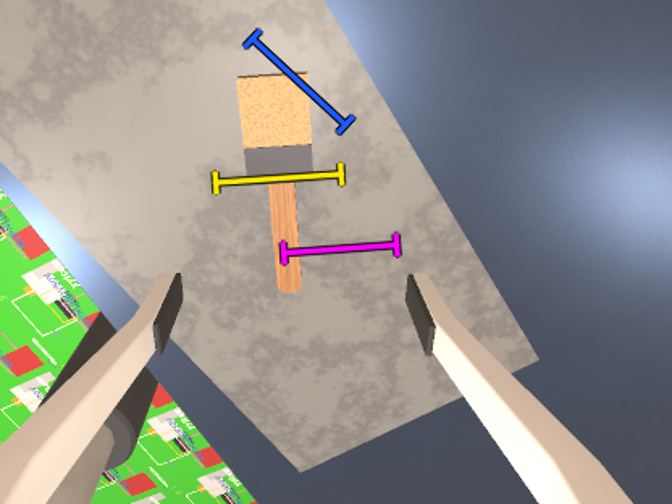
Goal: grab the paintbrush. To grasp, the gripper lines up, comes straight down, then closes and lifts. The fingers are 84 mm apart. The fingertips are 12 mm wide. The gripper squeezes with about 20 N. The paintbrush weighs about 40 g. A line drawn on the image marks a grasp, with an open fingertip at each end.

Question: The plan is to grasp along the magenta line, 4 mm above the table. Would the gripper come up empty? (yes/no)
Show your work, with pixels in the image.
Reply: Open fingertips: (283, 252) and (396, 244)
Way in: a finger hits the paintbrush at (283, 264).
Answer: yes
